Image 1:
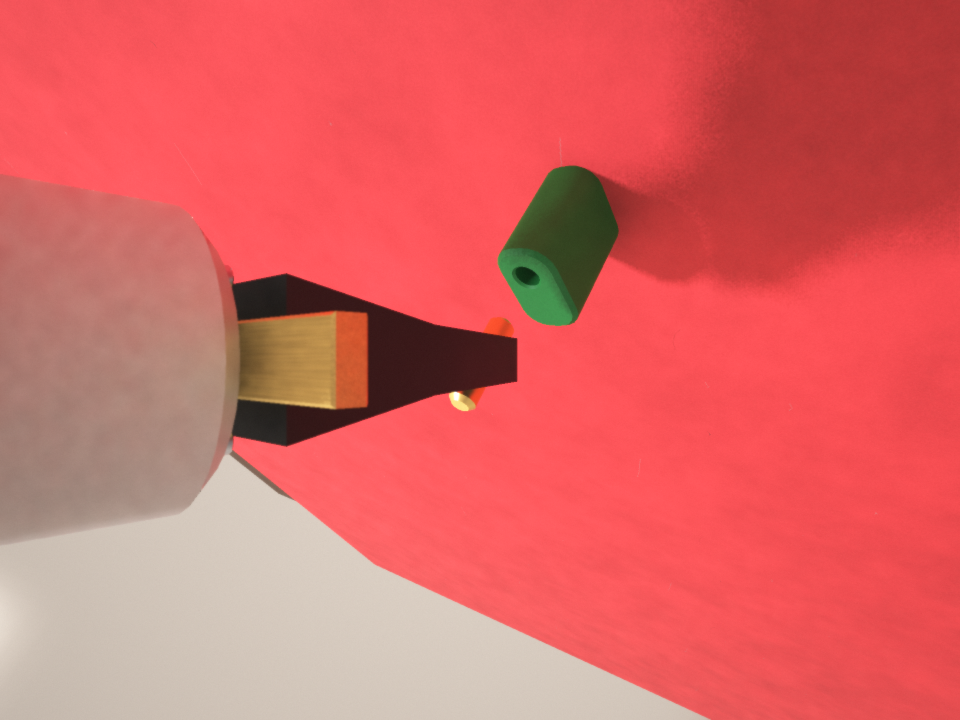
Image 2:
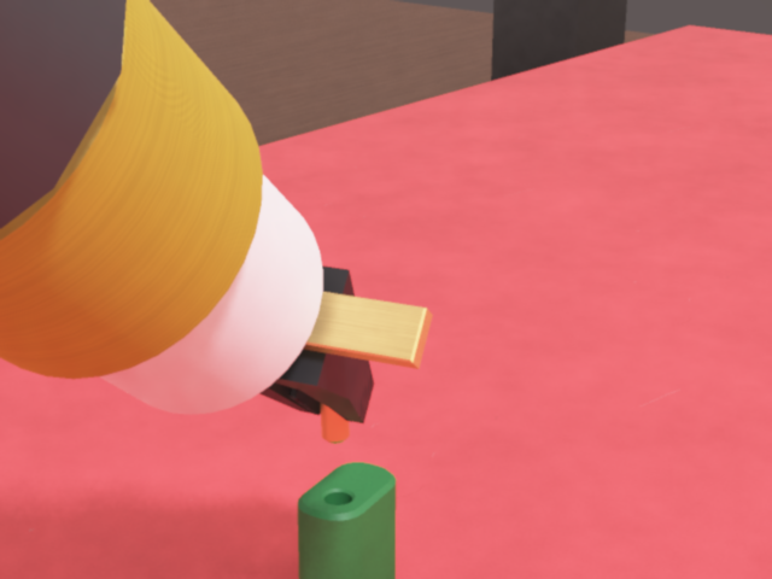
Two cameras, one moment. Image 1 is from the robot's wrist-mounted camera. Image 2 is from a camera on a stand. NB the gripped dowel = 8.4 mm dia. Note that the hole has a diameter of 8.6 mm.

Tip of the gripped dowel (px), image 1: [503, 323]
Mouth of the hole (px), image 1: [526, 278]
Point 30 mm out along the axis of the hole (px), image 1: [486, 349]
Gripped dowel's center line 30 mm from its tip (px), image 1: [461, 401]
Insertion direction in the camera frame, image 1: [0.44, -0.78, 0.46]
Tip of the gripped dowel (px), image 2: [335, 439]
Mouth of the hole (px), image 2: [338, 496]
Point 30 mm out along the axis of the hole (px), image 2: [337, 407]
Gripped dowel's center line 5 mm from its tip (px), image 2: [335, 424]
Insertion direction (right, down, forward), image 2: [0.00, 0.93, 0.36]
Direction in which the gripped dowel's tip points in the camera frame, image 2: [0.03, 0.94, 0.34]
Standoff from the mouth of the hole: 19 mm
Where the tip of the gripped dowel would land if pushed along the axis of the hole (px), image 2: [336, 495]
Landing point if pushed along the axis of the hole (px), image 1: [528, 278]
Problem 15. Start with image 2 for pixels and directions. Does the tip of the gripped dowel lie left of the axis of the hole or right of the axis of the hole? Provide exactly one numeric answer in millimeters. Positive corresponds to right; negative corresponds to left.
-1
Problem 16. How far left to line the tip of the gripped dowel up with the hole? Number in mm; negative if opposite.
-1
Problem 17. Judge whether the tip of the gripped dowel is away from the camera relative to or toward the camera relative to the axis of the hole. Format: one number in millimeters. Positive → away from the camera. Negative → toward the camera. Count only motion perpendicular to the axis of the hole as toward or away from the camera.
0
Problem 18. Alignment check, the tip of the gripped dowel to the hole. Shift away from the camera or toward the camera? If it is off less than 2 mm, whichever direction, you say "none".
none
